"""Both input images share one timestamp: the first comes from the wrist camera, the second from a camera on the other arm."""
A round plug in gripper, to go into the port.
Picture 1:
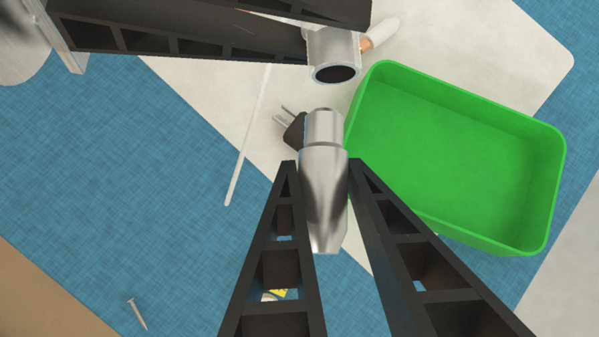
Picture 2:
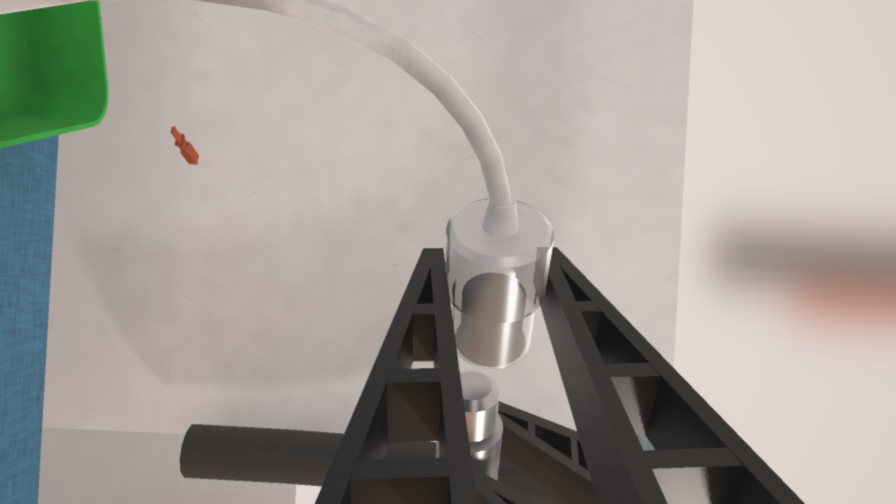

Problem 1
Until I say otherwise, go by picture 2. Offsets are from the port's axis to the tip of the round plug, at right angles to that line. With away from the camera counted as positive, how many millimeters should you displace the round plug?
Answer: 4.1 mm

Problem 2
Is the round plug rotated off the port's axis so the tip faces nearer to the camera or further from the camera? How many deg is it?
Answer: further, 6°

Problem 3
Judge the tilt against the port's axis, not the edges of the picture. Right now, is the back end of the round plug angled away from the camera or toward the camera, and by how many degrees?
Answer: Toward the camera, 6 degrees
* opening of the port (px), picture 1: [335, 74]
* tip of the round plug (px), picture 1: [324, 112]
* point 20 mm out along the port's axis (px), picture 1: [340, 132]
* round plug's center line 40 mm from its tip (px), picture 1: [321, 234]
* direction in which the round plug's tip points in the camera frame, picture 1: [0.04, -0.97, 0.24]
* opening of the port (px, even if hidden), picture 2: [490, 338]
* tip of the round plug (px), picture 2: [472, 385]
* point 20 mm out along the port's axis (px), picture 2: [485, 393]
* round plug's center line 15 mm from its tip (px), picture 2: [469, 427]
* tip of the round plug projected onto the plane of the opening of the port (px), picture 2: [474, 351]
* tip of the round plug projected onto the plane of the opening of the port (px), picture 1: [321, 79]

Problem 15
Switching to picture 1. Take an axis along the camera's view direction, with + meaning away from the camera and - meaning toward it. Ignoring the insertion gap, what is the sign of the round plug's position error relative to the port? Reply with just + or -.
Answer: +

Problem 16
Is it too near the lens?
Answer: No
